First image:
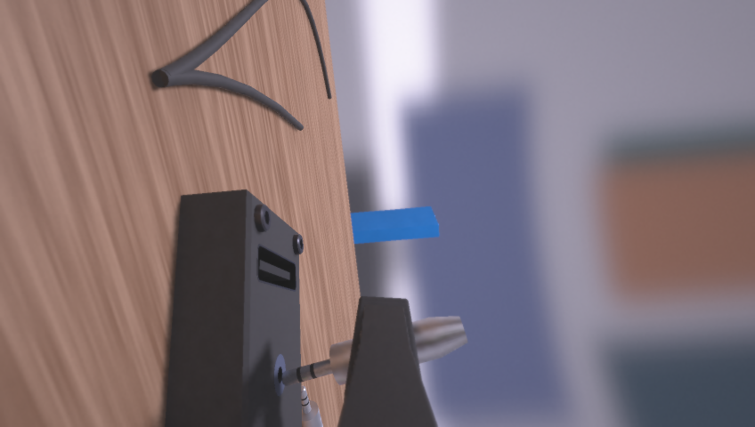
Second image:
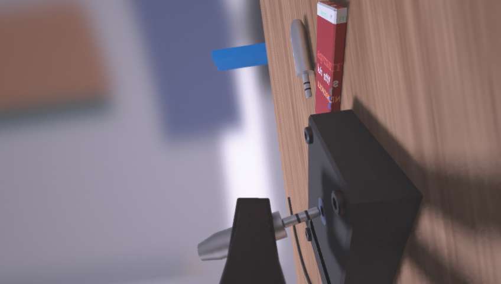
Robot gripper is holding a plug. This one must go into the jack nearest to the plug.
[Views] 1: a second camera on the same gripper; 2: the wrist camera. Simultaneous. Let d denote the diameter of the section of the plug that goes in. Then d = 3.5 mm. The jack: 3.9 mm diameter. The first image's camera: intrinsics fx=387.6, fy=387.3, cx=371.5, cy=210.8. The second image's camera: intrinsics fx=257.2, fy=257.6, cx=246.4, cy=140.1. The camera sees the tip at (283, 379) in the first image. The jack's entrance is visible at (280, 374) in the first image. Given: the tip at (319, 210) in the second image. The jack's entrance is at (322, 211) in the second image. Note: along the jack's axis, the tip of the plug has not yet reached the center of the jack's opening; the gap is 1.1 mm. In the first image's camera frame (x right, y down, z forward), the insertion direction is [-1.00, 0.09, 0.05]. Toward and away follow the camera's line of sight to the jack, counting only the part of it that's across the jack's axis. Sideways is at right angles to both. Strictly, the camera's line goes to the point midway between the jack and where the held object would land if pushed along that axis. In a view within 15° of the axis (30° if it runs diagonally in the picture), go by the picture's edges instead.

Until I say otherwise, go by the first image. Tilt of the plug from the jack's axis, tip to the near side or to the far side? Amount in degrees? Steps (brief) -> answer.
If it were straight, the plug would be seen about 74° from end-on
It's seen about 67° from end-on
Its rear end leans 74 - 67 = 7° to the near side, so its tip points to the far side
So: far side, 7°

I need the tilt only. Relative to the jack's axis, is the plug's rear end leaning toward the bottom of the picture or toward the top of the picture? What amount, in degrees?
up, 11°

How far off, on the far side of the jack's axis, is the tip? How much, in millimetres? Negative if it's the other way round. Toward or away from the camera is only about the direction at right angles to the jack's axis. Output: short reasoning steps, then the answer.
The first image: tip at (283, 379), jack at (280, 374)
The second image: tip at (319, 210), jack at (322, 211)
Let g be the gap along the axis, d the offset away from the first image's camera, and s the offset downward in the first image
s ≈ 1.1 mm
In the first image it looks 0.9 mm out along the axis: 0.96 g + 0.29 d = 0.9
In the second image it looks -0.2 mm across the axis (down is positive): -0.84 d - 0.54 s = -0.2
Solving: g = 1.1 mm, d = -0.5 mm
So: -0.5

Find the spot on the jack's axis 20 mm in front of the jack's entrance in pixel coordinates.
(359, 369)

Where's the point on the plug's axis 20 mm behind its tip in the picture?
(359, 358)

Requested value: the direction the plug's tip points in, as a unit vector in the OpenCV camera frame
[-0.95, 0.30, 0.09]

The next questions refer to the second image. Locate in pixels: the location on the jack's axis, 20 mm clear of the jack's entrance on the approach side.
(267, 217)

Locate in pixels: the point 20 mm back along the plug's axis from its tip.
(267, 229)

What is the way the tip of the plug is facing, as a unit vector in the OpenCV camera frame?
[0.94, -0.35, -0.06]

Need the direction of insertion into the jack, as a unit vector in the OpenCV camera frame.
[0.99, -0.13, -0.04]

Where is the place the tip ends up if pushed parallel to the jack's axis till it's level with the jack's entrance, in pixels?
(322, 210)

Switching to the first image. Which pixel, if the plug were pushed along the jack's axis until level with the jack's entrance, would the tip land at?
(279, 379)

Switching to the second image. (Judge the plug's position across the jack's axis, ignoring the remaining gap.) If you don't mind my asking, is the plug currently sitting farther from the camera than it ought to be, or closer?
closer

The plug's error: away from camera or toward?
Toward the camera.
